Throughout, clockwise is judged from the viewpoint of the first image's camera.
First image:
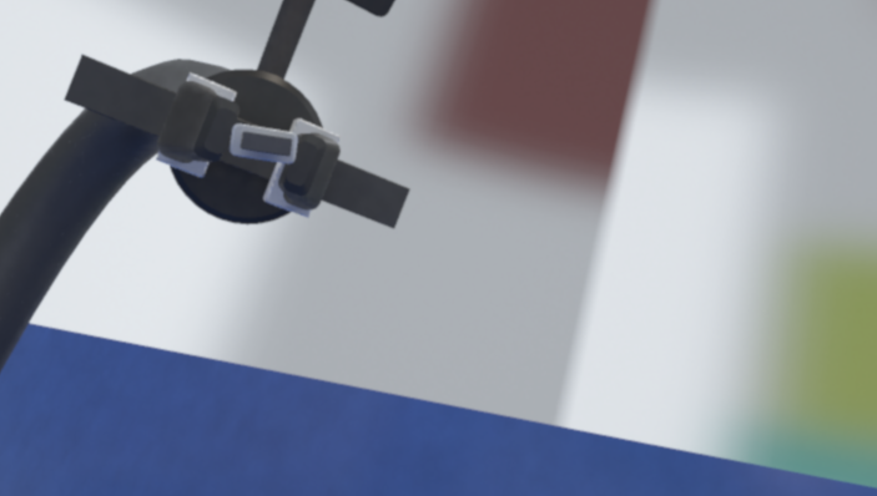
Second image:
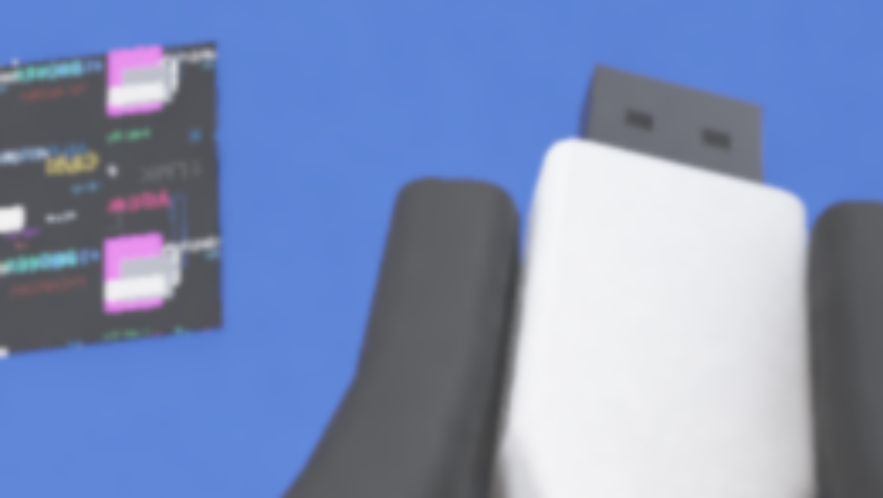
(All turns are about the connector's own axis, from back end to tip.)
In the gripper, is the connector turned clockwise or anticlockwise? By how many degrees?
anticlockwise, 13°

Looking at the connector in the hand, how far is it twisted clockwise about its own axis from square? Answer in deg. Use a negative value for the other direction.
-13
